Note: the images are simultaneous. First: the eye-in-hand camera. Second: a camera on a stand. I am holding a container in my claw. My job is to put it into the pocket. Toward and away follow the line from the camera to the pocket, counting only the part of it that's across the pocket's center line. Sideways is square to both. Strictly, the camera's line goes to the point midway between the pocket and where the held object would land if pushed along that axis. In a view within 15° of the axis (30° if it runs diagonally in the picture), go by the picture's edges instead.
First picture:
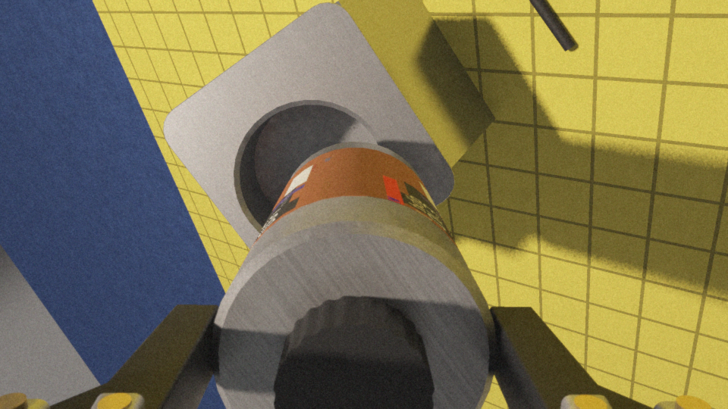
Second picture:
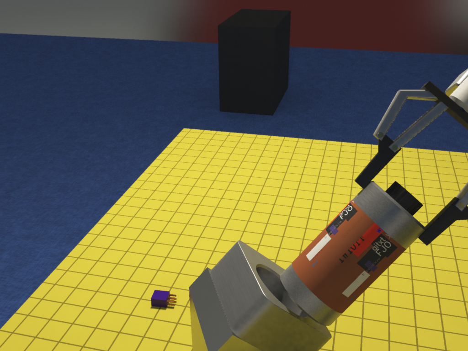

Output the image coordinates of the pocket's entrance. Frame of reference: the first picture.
(312, 179)
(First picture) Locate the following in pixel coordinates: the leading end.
(355, 214)
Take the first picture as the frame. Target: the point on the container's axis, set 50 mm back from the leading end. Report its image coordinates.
(355, 256)
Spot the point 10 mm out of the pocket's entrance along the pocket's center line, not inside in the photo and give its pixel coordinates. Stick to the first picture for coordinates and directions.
(310, 184)
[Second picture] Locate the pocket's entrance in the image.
(282, 290)
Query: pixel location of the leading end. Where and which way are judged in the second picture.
(303, 300)
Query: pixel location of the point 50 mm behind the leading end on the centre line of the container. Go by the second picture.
(344, 259)
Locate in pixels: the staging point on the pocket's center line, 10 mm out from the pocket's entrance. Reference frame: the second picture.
(290, 282)
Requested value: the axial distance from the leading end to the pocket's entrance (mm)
9 mm
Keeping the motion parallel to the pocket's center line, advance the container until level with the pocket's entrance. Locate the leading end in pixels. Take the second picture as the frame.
(296, 308)
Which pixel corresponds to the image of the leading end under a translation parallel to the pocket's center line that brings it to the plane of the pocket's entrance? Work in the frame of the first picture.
(355, 208)
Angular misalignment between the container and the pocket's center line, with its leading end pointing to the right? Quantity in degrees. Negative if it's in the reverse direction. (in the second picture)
0
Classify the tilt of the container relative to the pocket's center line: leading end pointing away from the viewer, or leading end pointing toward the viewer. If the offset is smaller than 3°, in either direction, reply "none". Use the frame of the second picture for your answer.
none
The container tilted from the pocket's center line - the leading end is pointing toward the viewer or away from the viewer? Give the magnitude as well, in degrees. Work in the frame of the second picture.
0°
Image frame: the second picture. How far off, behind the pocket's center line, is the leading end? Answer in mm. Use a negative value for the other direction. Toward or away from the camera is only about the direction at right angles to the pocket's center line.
-10
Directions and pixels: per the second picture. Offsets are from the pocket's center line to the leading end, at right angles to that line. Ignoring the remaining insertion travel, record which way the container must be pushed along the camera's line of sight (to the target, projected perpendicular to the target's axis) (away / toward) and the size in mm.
Away, 10 mm
